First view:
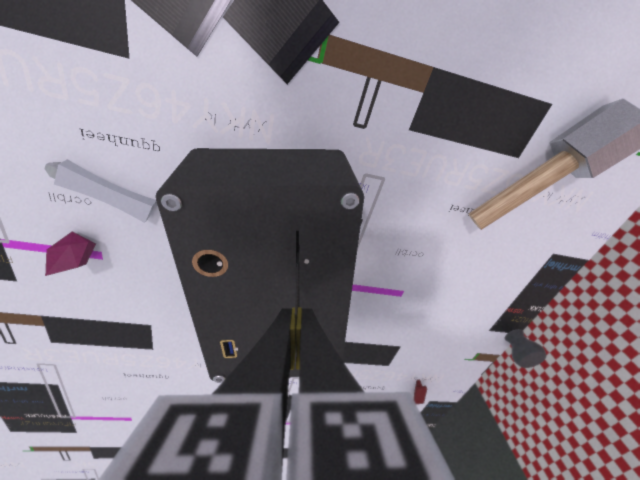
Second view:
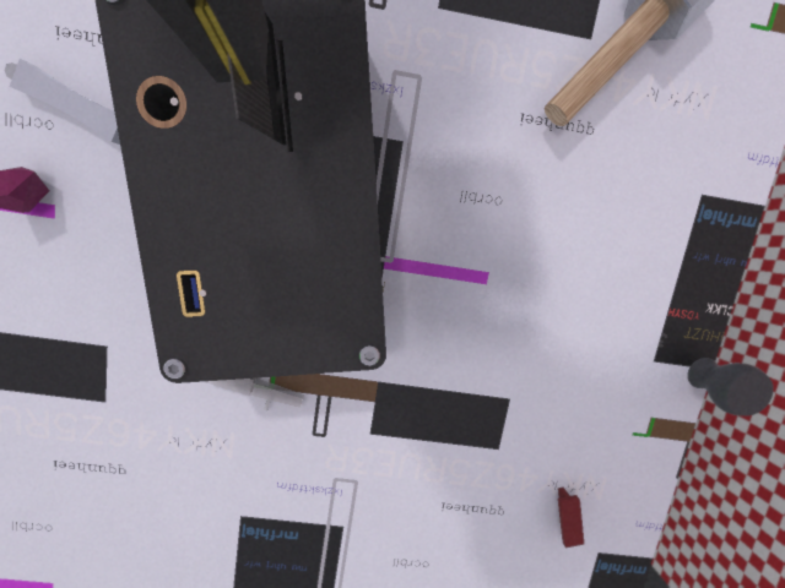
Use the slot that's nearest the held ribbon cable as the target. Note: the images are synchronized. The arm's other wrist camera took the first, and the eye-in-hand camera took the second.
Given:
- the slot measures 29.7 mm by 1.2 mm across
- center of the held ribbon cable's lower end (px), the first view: (298, 274)
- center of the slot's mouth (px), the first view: (297, 261)
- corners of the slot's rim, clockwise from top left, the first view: (295, 231), (299, 231), (299, 287), (296, 287)
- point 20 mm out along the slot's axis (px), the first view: (299, 296)
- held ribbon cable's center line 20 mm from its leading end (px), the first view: (297, 316)
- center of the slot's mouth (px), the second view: (285, 97)
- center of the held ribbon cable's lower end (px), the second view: (278, 86)
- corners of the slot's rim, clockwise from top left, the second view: (277, 40), (282, 40), (292, 151), (288, 151)
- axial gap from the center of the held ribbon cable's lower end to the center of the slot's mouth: 8 mm
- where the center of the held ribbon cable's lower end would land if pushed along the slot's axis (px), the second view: (285, 97)
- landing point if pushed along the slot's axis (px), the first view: (297, 261)
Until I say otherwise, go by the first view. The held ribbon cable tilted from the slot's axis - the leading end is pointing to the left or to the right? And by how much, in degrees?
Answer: right, 3.3°
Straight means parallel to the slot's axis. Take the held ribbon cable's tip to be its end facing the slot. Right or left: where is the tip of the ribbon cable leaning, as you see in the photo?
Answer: right
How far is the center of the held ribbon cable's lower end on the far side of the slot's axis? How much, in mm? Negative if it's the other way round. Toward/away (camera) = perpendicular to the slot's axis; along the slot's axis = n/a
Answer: 0
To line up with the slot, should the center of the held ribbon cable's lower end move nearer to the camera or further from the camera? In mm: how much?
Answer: 0 mm
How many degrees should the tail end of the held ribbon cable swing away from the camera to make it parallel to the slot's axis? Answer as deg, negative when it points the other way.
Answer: -2.8
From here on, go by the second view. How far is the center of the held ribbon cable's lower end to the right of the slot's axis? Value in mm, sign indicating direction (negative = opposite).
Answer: 0
